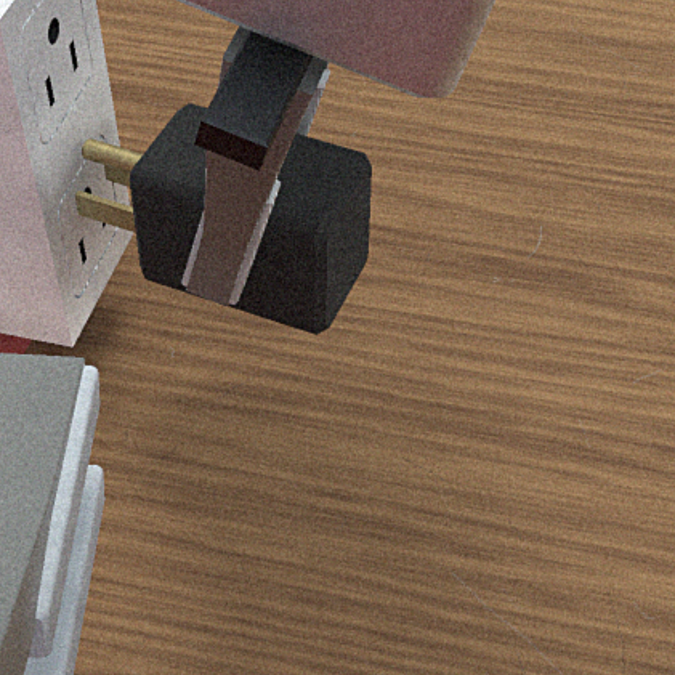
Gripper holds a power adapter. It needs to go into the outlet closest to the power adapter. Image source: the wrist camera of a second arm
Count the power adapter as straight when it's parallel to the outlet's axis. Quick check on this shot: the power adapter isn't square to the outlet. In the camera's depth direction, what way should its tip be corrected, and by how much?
Toward the camera, 4°
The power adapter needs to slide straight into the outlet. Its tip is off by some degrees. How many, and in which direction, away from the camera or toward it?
4 degrees, away from the camera.
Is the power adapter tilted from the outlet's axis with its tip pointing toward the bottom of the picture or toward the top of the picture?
Up
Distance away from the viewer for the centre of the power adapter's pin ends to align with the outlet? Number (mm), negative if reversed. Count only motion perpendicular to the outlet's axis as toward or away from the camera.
11.6
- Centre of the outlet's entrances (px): [90, 217]
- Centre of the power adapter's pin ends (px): [88, 167]
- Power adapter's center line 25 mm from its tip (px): [188, 198]
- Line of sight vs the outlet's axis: 69°
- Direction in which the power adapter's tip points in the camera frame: [-0.92, -0.28, 0.26]
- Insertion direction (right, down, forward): [-0.97, -0.17, 0.19]
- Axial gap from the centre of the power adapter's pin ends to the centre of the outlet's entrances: 2.3 mm
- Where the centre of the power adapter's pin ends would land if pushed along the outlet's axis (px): [79, 166]
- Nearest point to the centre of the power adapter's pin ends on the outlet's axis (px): [99, 218]
